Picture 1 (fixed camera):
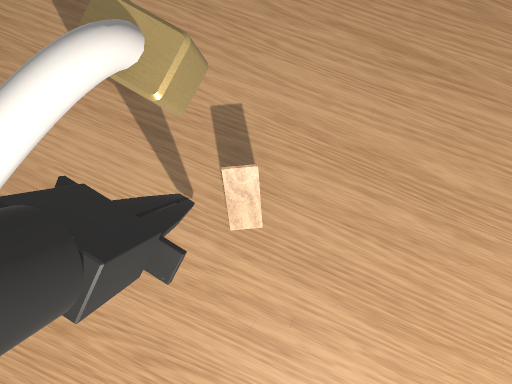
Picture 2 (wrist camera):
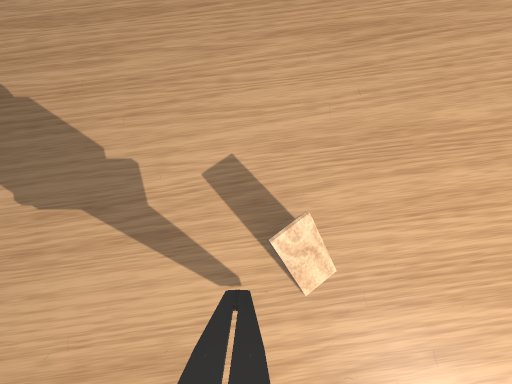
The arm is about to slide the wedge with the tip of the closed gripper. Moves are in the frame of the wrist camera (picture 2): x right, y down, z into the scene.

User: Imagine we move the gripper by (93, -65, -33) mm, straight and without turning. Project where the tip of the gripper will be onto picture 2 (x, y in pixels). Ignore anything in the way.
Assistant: (382, 212)

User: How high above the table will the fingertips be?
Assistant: 52 mm

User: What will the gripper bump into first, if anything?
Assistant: The wedge
